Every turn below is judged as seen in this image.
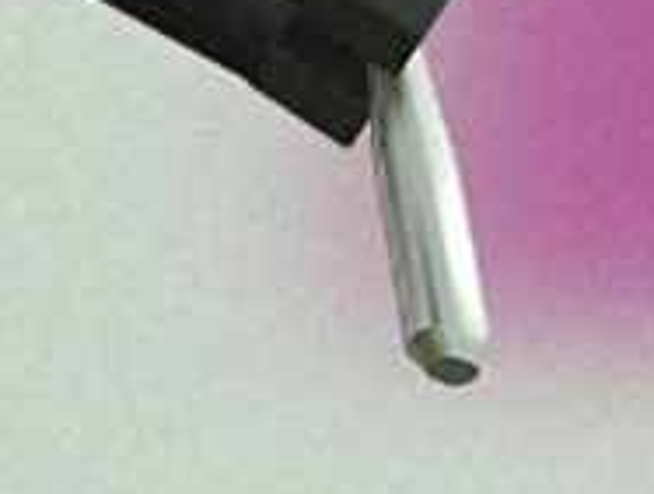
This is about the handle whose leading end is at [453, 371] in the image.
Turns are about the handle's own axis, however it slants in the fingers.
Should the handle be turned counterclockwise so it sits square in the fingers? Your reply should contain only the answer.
yes
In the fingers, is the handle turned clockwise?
yes
